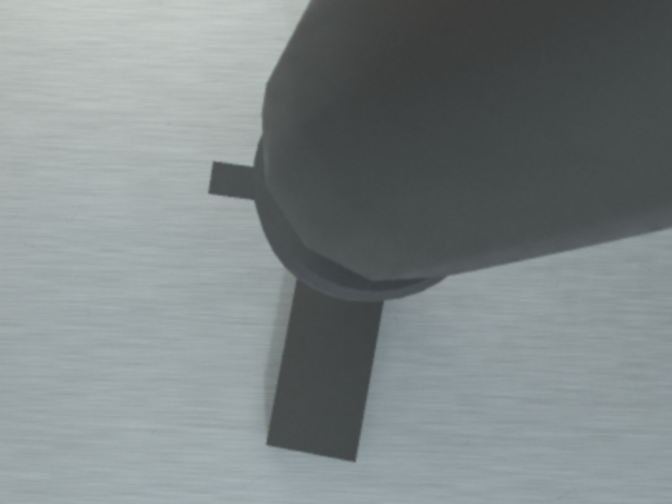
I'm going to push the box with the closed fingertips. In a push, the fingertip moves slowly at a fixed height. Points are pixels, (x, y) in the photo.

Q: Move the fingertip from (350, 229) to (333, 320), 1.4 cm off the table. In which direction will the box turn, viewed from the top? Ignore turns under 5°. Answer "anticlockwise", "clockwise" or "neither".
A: neither
